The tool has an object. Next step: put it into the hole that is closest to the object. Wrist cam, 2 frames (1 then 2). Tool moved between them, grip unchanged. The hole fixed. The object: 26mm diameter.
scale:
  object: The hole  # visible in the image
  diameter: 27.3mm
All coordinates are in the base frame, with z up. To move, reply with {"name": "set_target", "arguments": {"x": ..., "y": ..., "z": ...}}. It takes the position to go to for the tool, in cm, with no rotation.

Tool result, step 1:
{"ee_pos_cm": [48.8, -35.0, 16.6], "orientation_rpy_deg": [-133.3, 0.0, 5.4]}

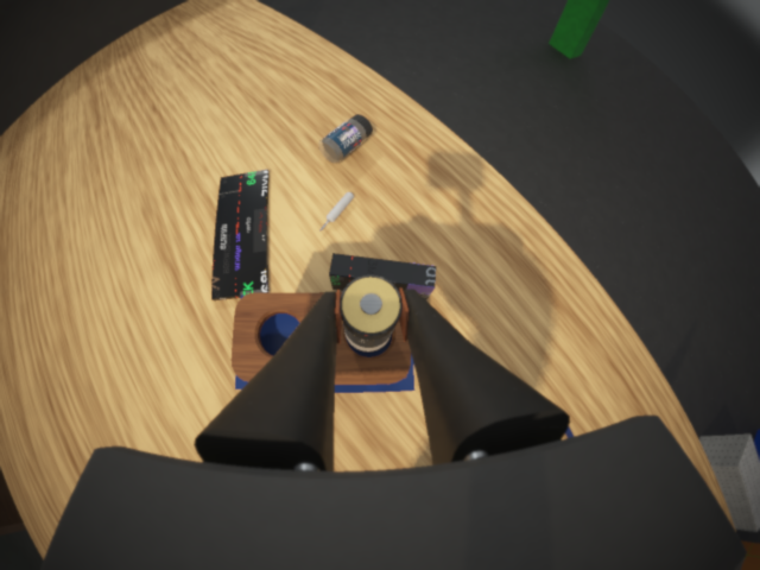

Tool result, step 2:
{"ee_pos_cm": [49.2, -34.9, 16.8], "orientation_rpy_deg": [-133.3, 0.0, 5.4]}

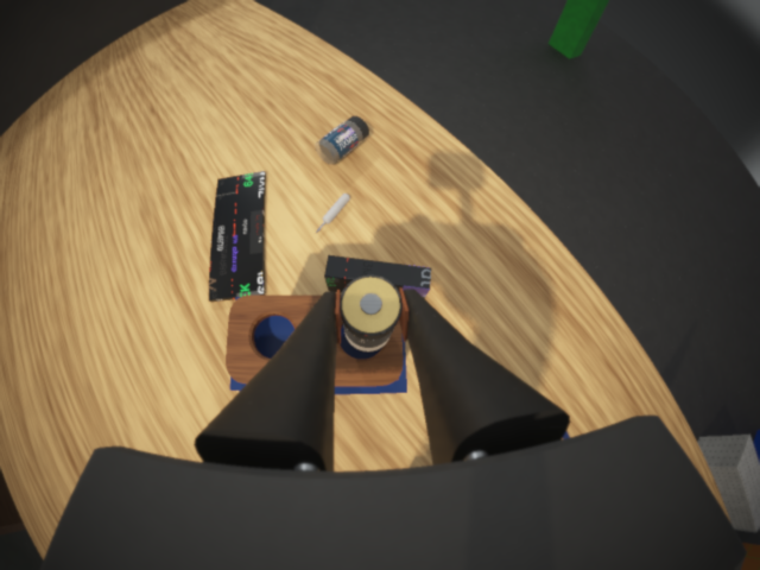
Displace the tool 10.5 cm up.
{"name": "set_target", "arguments": {"x": 49.2, "y": -34.9, "z": 27.3}}
